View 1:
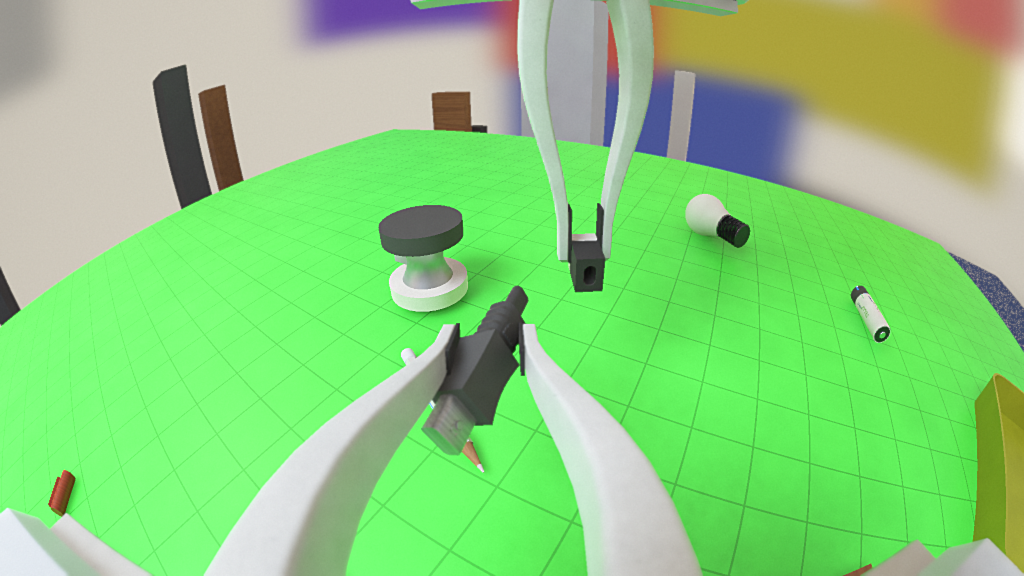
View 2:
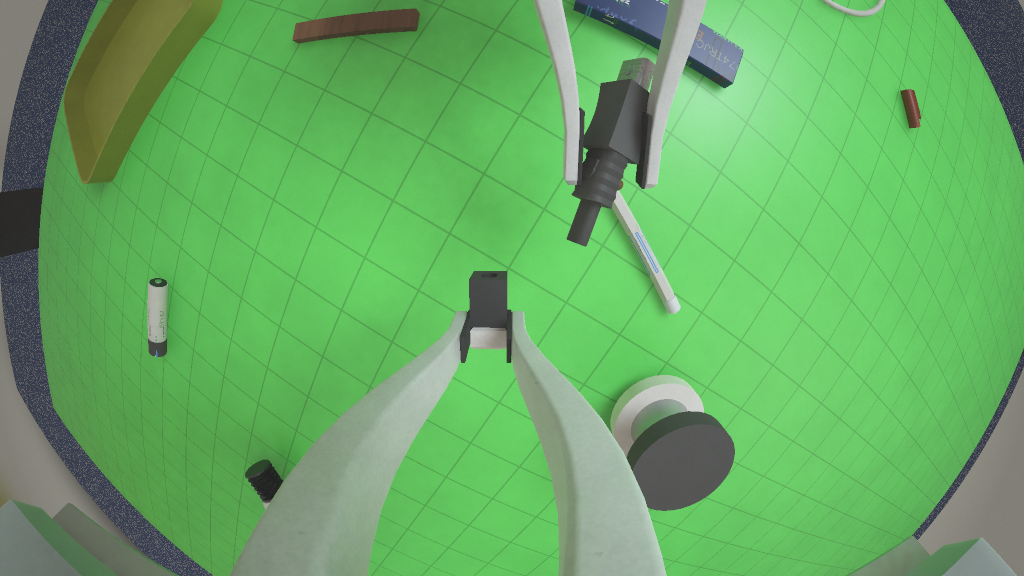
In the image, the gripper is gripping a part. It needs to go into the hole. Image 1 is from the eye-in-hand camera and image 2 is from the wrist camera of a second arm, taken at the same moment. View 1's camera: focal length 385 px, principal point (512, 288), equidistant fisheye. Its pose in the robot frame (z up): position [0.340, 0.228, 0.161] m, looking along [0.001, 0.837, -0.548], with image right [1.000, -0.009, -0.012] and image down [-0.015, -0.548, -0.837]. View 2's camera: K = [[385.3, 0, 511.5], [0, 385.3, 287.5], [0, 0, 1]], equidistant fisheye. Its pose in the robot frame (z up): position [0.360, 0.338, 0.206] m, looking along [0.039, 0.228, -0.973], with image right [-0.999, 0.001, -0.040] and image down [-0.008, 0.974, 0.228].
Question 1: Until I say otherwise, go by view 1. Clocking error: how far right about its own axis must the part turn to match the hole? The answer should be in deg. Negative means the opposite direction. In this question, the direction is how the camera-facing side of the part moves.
28.0

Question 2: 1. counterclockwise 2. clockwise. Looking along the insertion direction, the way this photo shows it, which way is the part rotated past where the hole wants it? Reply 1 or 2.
1

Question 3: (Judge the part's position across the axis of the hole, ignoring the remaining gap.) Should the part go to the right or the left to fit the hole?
It should go to the right.

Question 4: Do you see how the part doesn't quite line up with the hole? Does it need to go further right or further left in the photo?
It needs to go further right.

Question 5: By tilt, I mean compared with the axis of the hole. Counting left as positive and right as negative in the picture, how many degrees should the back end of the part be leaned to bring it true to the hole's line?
-19.6°

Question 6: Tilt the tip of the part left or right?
Left

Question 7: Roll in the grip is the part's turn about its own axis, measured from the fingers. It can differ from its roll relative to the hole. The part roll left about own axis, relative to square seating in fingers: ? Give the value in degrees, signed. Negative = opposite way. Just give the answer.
31.0
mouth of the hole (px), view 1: (589, 275)
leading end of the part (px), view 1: (520, 294)
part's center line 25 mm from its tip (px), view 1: (498, 336)
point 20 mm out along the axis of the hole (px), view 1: (599, 304)
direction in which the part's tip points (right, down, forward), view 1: [0.33, -0.56, 0.76]
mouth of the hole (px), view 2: (489, 275)
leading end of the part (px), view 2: (576, 243)
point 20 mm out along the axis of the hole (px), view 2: (488, 215)
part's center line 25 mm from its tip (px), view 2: (601, 174)
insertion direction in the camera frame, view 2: [0.00, 0.98, 0.21]
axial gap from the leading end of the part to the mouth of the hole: 11.0 mm
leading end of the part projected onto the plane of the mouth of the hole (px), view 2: (575, 275)
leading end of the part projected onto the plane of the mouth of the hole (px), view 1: (520, 278)
